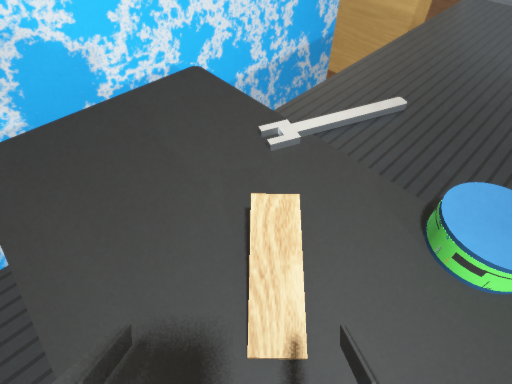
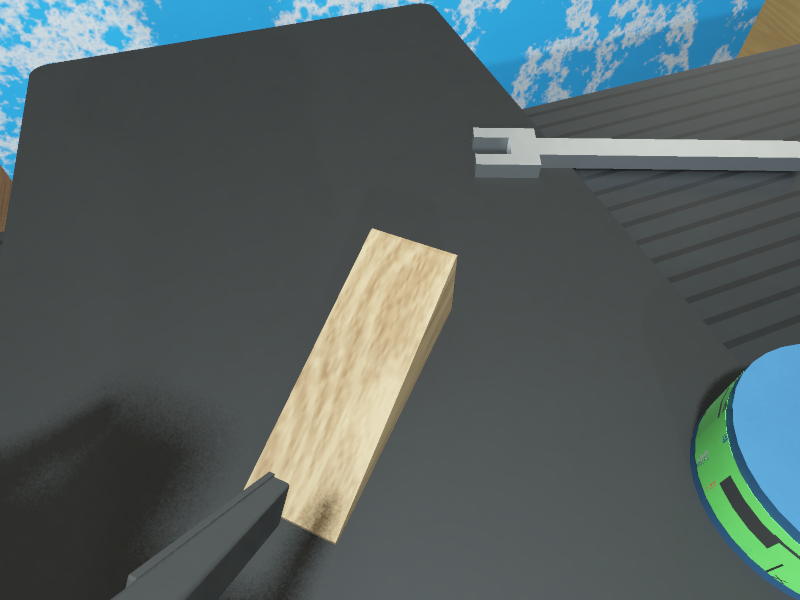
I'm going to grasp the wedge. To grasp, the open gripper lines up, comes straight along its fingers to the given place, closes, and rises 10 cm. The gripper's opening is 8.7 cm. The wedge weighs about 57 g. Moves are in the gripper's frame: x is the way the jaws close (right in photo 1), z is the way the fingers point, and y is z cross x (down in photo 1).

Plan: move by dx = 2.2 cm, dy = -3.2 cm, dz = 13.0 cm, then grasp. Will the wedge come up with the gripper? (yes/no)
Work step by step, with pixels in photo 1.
Open fingertips: (220, 216) and (326, 216)
Their height above the table: 2.6 cm
Way in: clear.
The fingers overlap it by 1.1 cm from their tips.
Width at the pads: 3.9 cm
Once gripped, the pads press on it head-on.
Weight: about 57 g
Center of mass: (275, 252)
The pads can hold that.
Answer: yes

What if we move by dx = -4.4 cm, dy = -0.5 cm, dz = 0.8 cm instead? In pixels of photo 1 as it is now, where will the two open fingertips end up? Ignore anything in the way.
(41, 314) and (236, 314)

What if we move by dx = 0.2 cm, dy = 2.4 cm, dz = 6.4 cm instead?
(177, 318) and (316, 318)
